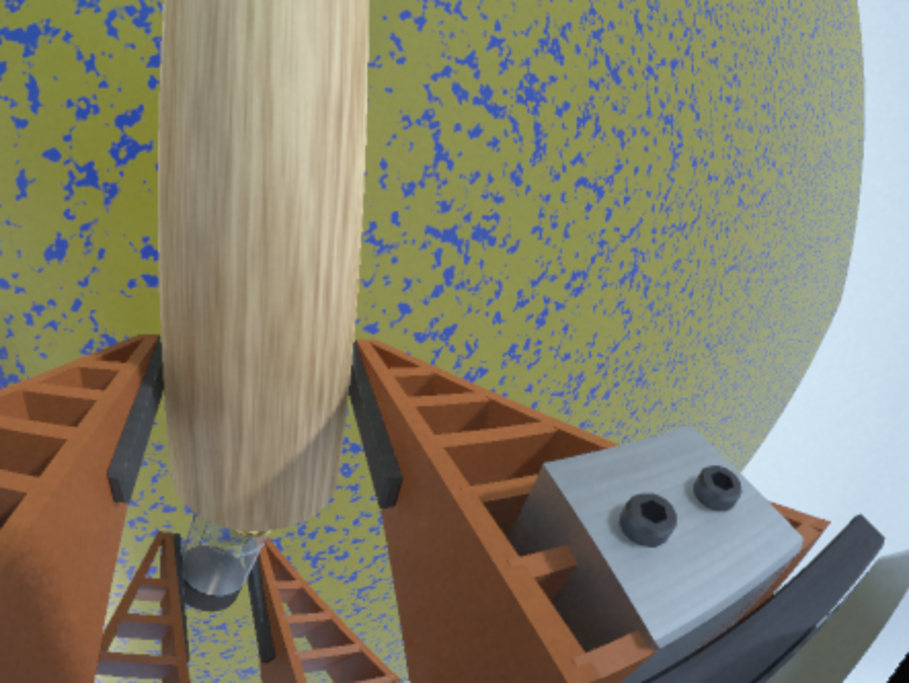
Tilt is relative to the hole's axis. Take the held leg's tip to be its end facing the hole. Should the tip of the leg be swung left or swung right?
It should be swung left.
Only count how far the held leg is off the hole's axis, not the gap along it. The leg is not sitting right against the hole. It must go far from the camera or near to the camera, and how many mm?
Far from the camera, by 5.8 mm.
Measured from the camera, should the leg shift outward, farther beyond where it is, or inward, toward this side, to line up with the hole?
Outward
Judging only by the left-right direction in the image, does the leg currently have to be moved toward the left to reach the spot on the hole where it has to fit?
Yes
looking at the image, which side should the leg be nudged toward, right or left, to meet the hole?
left
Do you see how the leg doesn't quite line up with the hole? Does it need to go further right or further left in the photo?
It needs to go further left.
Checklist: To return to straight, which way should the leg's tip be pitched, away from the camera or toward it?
The tip should be pitched 7° toward the camera.
